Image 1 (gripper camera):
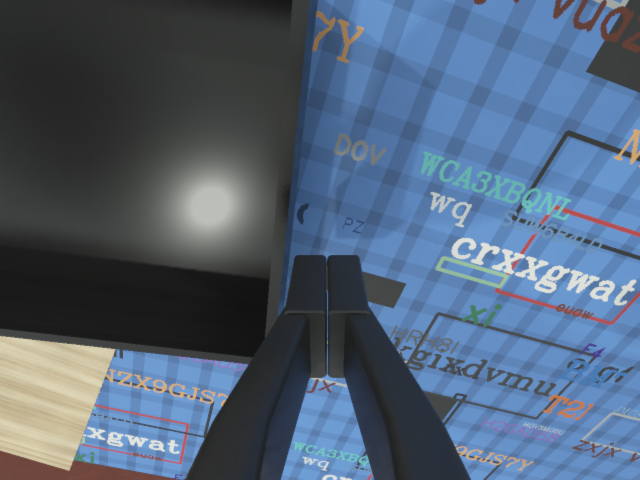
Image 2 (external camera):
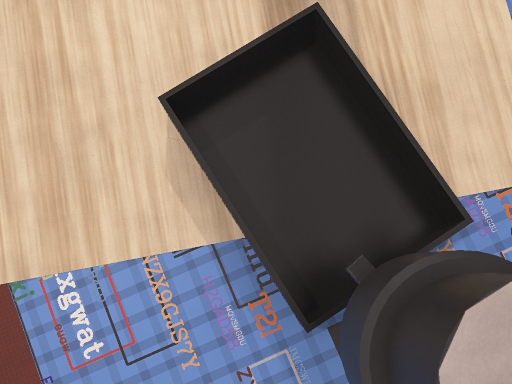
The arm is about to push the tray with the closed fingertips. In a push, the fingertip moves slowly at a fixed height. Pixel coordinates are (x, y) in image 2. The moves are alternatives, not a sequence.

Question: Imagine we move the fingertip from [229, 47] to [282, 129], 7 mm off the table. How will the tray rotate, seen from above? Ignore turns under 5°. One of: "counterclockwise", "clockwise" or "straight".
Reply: straight

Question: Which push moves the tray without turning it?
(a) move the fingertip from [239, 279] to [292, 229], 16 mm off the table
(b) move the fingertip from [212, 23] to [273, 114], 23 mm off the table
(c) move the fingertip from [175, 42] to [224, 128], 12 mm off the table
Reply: (b)

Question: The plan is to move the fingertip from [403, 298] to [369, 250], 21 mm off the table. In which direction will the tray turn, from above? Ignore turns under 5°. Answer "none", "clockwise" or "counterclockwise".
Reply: none
